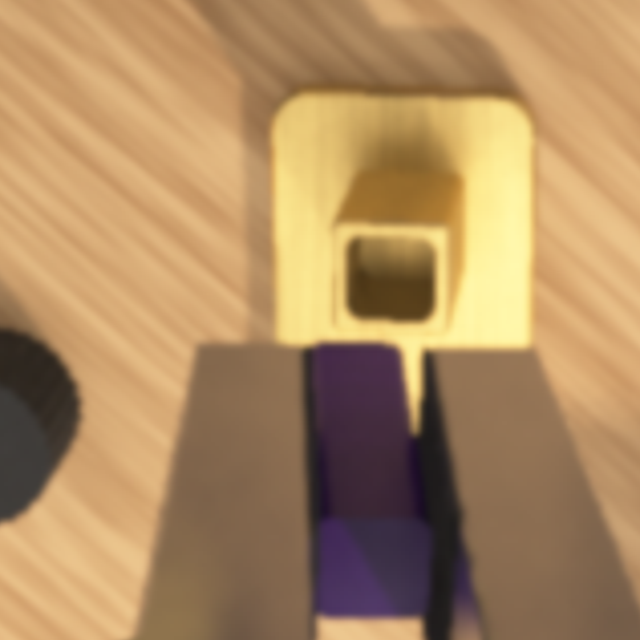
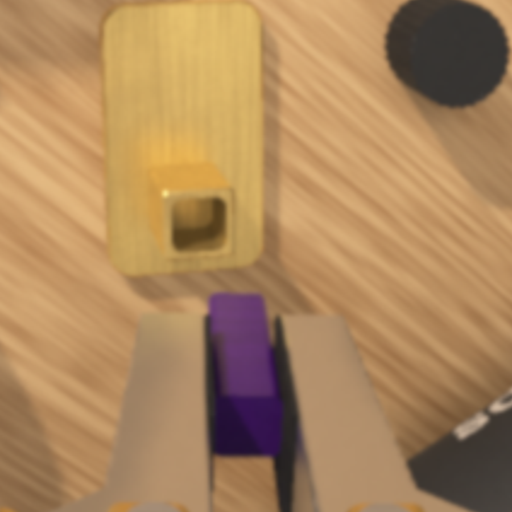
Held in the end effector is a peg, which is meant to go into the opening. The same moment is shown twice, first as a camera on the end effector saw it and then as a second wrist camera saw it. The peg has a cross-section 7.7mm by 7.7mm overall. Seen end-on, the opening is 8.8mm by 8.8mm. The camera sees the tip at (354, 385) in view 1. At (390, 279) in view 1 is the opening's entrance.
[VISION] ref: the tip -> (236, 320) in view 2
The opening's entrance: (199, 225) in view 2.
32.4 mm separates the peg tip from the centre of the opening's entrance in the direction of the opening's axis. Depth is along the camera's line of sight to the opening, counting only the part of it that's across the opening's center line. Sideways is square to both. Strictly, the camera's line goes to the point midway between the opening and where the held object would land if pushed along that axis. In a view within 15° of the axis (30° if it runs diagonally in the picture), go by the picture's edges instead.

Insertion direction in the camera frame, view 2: [-0.18, -0.28, 0.94]
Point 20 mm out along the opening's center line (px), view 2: (225, 267)
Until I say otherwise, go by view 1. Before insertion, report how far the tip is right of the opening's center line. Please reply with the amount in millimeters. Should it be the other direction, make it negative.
0
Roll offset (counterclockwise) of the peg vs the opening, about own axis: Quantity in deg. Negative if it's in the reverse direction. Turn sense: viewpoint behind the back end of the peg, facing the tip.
-2.2
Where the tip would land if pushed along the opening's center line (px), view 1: (401, 250)
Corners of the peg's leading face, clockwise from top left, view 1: (307, 340), (405, 341), (401, 430), (305, 429)
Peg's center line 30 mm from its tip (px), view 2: (246, 421)
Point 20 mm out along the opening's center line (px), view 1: (362, 360)
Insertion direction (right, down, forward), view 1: [0.16, -0.28, 0.94]
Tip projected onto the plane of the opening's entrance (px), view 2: (192, 243)
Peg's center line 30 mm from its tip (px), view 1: (370, 560)
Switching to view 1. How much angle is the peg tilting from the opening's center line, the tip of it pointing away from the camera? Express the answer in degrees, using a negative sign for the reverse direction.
3.1
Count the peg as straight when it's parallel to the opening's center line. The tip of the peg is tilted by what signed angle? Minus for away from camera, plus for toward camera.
-3.1°
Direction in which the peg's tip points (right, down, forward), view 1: [-0.01, -0.28, 0.96]
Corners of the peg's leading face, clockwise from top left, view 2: (207, 292), (266, 293), (264, 347), (206, 346)
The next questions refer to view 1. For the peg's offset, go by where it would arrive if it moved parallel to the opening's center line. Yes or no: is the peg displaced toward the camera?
Yes
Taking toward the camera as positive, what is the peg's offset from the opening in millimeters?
3 mm
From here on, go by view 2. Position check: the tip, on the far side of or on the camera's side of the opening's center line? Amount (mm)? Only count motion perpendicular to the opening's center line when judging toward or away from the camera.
Far side, 2 mm
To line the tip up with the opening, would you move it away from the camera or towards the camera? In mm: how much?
Towards, 2 mm
